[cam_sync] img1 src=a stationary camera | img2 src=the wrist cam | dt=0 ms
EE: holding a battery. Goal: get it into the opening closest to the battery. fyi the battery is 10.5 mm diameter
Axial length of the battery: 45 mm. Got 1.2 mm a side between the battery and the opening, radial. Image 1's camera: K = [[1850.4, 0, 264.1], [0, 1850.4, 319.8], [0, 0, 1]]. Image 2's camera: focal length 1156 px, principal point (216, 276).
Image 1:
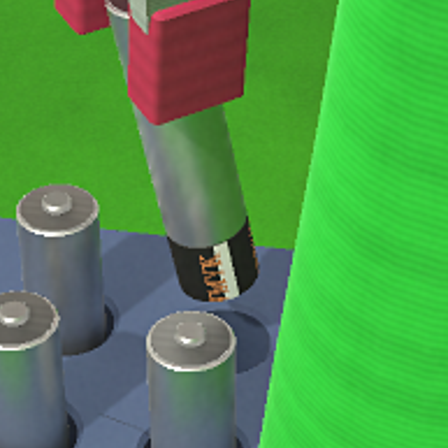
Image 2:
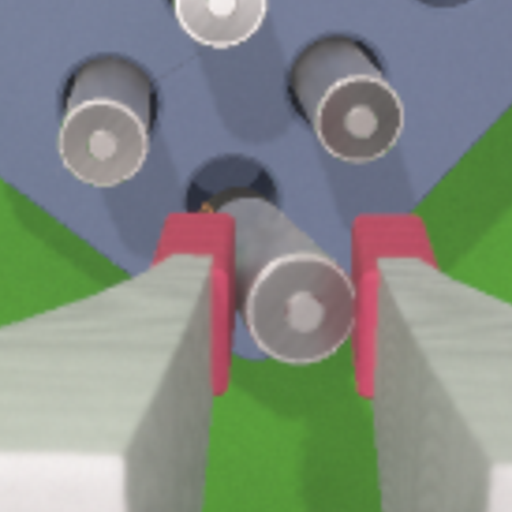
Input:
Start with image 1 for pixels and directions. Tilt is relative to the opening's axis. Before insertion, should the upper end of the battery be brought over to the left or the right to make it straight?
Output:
right
